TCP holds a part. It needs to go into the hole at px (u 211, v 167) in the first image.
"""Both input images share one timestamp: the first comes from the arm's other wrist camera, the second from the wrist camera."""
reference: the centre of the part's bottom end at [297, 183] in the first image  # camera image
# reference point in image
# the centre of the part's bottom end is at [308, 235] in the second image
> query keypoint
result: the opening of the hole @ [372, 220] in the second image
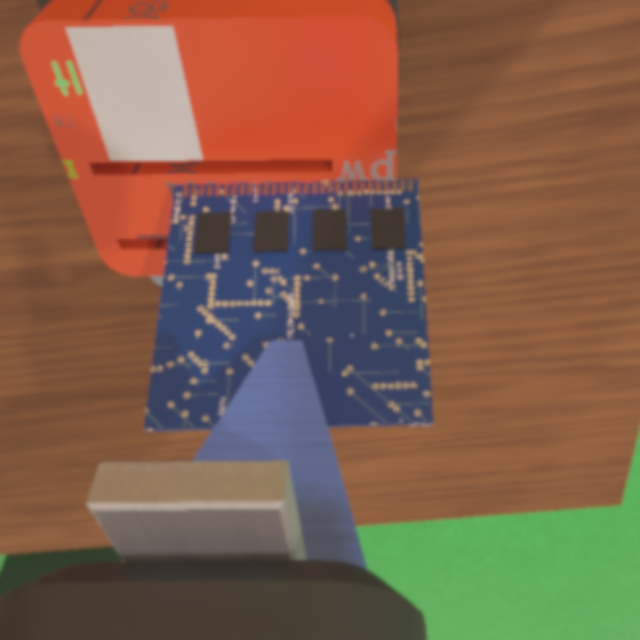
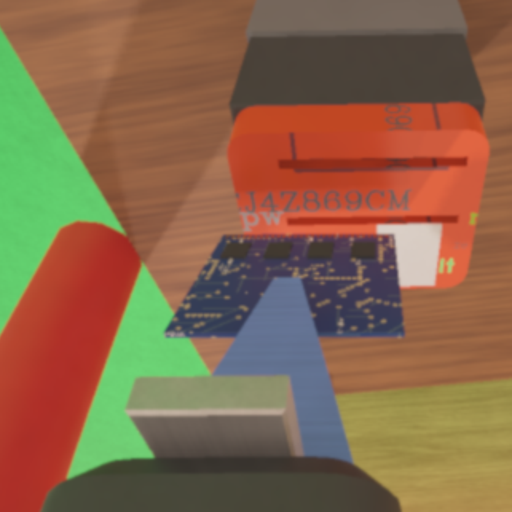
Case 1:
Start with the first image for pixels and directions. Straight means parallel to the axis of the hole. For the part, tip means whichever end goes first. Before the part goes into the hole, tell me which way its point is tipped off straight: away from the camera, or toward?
Toward

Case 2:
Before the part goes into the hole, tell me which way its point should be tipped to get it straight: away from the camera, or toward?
Away

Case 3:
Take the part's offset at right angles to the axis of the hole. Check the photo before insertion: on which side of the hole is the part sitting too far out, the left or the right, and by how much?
The right, 21.5 mm

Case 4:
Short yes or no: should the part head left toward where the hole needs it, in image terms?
Yes

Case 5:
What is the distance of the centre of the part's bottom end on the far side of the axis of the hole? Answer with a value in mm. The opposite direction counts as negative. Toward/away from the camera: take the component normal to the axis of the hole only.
-7.8

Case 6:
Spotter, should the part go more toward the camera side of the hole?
No

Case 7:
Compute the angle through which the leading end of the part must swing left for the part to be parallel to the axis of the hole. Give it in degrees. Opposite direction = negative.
-6.7

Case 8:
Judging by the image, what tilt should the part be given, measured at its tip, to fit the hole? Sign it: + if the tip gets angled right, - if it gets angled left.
6.7°
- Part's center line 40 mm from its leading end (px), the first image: [292, 320]
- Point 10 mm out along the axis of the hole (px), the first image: [205, 188]
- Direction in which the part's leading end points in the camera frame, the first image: [-0.02, -0.92, 0.40]
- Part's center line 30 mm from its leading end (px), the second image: [299, 272]
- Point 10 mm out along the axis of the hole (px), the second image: [373, 237]
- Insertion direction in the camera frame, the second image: [-0.01, -0.76, 0.65]
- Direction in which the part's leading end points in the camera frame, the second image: [0.01, -0.54, 0.84]
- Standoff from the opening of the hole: 8.4 mm
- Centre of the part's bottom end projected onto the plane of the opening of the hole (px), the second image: [310, 221]
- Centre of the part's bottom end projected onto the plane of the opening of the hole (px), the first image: [299, 166]
